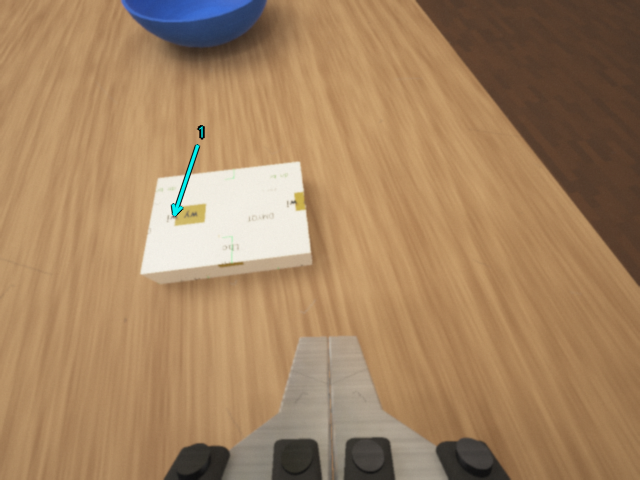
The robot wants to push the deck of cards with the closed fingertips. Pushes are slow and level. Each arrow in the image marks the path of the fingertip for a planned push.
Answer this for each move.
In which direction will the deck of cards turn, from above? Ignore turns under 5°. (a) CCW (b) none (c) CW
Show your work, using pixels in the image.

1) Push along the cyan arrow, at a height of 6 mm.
Center of mass: (232, 220)
Path: (197, 146) to (174, 214)
Looking along the push, its line passes 39 mm right of the center of mass.
Pushing on the right turns it counterclockwise.
Answer: a
